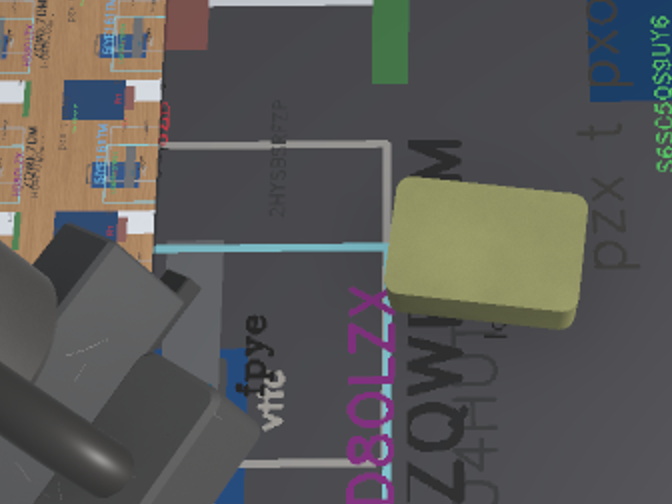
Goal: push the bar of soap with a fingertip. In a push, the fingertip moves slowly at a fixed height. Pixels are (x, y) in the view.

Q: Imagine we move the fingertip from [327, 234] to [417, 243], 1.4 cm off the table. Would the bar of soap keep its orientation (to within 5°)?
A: Yes

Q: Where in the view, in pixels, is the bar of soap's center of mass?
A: [486, 253]

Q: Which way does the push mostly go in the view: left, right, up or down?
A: right
